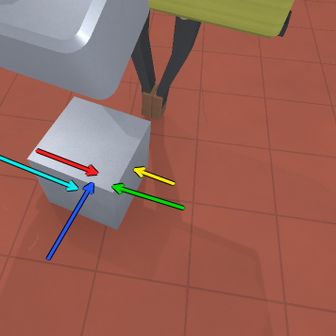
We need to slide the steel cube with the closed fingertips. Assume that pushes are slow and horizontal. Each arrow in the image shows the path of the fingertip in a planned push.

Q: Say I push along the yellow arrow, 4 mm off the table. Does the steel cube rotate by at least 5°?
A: Yes.
